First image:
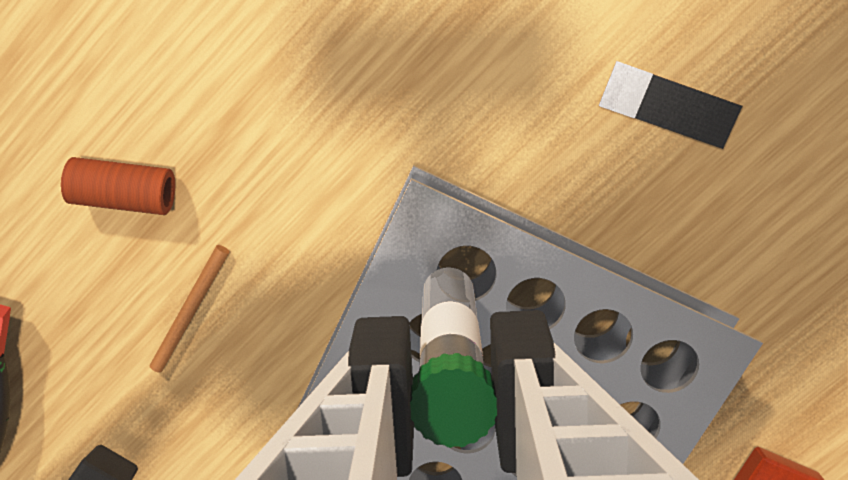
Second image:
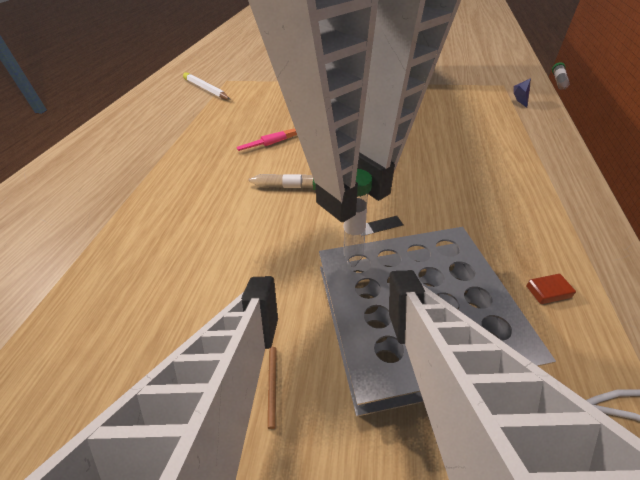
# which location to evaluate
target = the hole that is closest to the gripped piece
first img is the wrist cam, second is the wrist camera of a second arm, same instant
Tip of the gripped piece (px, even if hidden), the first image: (447, 276)
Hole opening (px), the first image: (466, 274)
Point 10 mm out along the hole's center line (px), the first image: (468, 289)
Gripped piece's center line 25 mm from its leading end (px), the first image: (449, 316)
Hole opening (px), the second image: (359, 263)
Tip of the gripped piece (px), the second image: (353, 265)
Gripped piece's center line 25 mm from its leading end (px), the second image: (354, 235)
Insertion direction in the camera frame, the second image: [0.04, 0.70, 0.72]
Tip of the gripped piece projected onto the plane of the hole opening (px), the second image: (353, 266)
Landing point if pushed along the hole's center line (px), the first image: (447, 274)
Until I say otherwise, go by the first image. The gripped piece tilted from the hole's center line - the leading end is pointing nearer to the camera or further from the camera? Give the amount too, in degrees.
0°
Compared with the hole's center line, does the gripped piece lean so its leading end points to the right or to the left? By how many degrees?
0°
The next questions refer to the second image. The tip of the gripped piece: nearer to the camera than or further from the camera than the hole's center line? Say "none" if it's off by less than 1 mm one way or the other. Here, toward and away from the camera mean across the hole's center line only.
Nearer
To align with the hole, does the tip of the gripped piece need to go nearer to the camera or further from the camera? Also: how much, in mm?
3.0 mm further
